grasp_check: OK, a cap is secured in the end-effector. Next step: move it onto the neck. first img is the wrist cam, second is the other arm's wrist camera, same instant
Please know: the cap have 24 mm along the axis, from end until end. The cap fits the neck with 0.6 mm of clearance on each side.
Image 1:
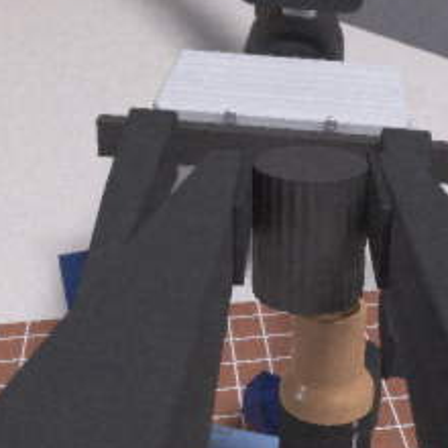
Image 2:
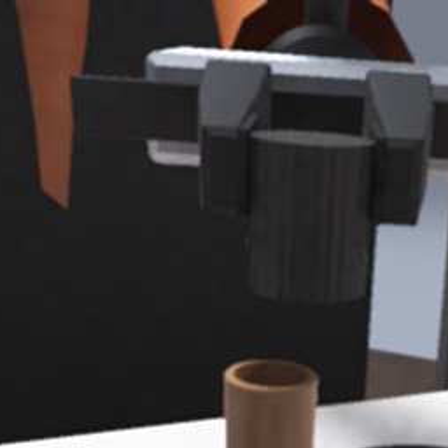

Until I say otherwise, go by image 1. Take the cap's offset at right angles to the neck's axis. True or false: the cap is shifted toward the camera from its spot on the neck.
True
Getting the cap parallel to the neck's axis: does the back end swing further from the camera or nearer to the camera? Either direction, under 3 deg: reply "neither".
neither
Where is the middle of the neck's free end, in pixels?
(330, 304)
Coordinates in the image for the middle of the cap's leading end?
(307, 288)
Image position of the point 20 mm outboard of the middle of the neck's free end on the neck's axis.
(333, 212)
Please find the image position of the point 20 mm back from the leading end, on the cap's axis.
(310, 185)
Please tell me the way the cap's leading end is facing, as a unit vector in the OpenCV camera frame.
[-0.02, 0.95, 0.31]
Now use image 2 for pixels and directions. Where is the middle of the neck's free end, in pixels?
(271, 374)
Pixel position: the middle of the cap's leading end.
(306, 287)
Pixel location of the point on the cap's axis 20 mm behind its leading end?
(311, 165)
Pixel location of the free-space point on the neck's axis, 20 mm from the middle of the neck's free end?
(274, 250)
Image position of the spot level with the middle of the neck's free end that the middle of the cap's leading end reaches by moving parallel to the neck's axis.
(303, 348)
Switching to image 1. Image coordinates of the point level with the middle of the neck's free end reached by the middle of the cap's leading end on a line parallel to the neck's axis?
(306, 341)
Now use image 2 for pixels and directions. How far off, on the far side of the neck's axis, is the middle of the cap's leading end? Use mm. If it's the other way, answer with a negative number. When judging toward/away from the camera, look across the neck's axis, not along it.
15
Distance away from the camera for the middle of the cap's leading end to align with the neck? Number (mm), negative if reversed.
-15
